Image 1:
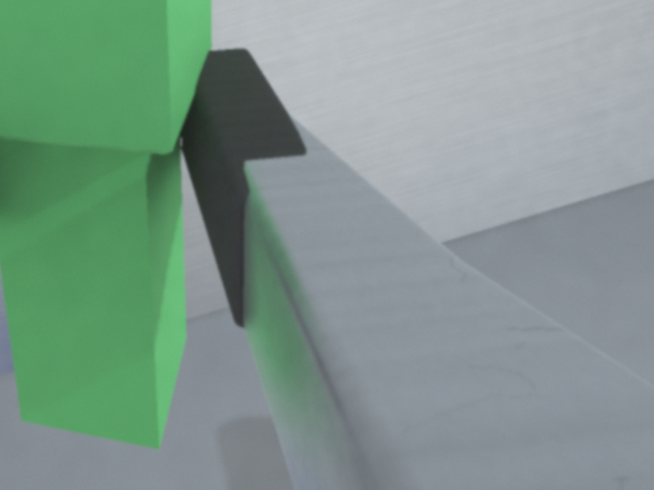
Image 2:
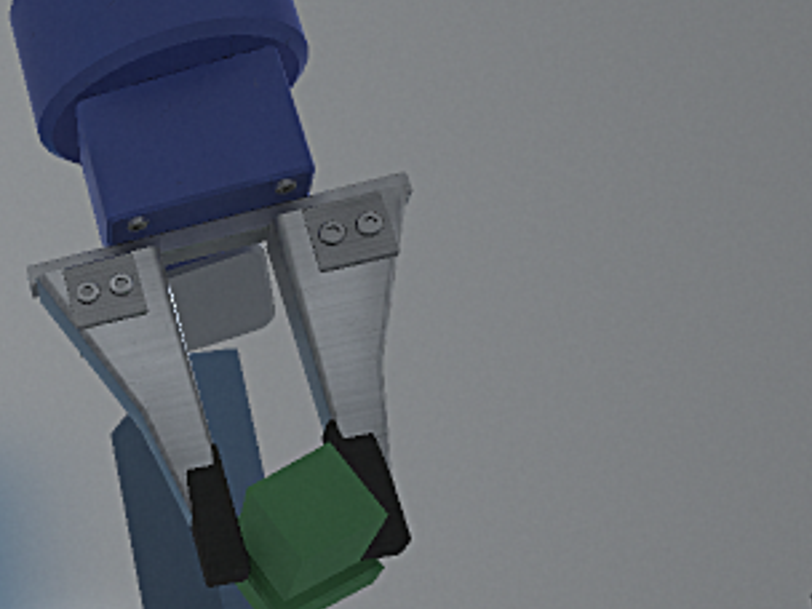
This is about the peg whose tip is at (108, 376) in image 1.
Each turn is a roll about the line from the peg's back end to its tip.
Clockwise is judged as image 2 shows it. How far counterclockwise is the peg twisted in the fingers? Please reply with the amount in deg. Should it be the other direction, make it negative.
+20
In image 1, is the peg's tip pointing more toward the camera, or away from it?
away
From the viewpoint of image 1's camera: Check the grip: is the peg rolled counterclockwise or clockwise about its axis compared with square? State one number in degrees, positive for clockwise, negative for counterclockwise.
+20
